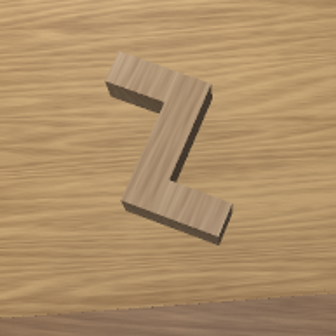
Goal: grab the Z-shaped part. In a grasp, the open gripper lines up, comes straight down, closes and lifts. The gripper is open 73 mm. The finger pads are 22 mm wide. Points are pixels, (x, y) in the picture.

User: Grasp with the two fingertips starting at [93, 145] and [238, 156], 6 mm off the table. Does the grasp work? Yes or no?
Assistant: Yes
